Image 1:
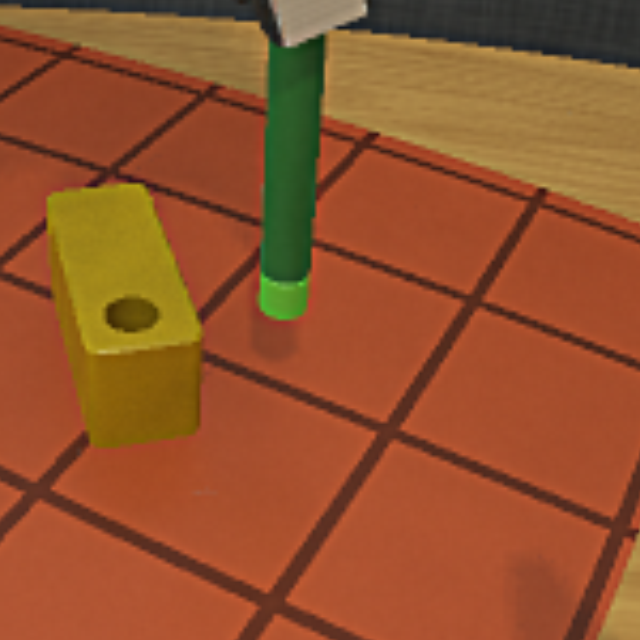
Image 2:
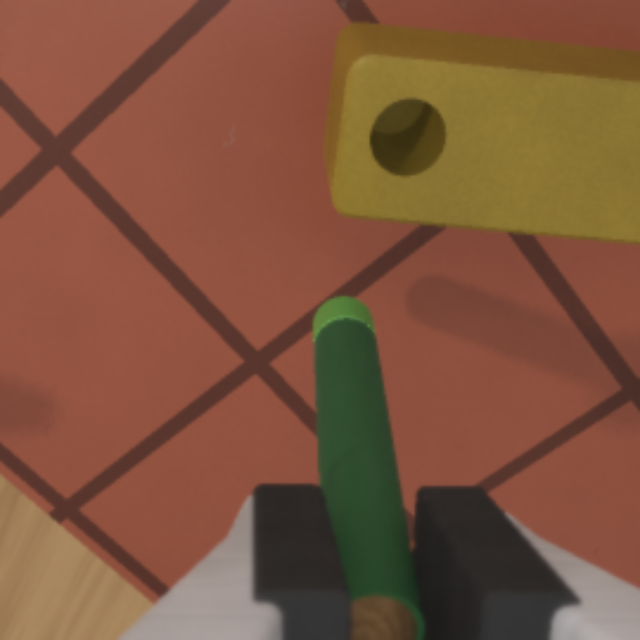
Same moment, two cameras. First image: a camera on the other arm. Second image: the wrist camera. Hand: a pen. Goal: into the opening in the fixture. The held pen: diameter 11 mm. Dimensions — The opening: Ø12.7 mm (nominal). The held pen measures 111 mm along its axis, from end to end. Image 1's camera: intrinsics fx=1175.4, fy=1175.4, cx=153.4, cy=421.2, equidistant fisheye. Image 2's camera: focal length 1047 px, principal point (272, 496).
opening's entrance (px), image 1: (131, 314)
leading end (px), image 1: (283, 306)
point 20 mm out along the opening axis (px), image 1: (130, 241)
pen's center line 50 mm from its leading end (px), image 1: (293, 116)
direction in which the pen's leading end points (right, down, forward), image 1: [0.03, 0.69, 0.73]
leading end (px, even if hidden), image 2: (343, 323)
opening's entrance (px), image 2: (408, 138)
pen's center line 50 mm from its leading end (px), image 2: (356, 458)
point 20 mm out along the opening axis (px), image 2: (423, 174)
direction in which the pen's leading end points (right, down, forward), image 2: [0.02, -0.52, 0.85]
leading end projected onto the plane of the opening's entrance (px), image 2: (342, 319)
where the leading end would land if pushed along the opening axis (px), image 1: (282, 312)
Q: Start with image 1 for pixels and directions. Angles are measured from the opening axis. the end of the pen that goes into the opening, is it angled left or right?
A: right
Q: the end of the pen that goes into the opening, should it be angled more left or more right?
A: left
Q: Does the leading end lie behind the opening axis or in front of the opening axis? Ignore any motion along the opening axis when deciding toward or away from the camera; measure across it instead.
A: behind
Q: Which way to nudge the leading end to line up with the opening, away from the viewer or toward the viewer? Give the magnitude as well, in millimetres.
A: toward, 2.8 mm
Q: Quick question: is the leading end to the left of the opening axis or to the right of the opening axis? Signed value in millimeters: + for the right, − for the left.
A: +33.7
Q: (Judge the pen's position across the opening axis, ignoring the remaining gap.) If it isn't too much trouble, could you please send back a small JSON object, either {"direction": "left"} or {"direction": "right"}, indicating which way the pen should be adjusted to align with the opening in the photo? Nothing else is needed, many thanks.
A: {"direction": "left"}
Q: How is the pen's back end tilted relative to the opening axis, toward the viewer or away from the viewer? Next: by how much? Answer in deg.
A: toward, 2°
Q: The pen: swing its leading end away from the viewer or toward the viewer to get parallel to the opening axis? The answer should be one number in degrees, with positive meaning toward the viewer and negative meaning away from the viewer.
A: +2
